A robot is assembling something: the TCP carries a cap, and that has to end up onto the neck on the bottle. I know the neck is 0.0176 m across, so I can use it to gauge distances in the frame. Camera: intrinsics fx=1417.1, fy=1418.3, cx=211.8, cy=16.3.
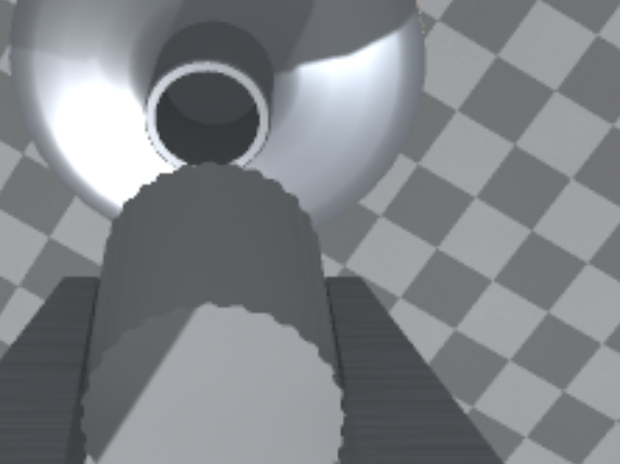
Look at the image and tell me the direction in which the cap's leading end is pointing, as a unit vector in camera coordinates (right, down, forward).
[0.00, -0.31, 0.95]
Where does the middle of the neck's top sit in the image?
(206, 119)
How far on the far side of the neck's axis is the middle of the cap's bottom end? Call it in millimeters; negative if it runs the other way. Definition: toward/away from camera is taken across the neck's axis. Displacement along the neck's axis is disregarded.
2.9
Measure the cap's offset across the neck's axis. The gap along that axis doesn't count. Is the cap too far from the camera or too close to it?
Too far from the camera, by 2.9 mm.
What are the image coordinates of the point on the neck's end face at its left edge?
(143, 110)
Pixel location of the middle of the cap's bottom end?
(212, 260)
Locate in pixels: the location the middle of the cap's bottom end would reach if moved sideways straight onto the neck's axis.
(188, 234)
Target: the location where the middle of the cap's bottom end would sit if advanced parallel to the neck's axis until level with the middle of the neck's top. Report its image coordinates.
(227, 142)
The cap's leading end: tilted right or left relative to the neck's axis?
left
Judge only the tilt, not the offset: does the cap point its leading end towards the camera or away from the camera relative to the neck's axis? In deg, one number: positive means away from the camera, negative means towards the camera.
1.5
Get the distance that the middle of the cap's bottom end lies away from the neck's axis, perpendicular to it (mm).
4.3
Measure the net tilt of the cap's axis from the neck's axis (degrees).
3.7
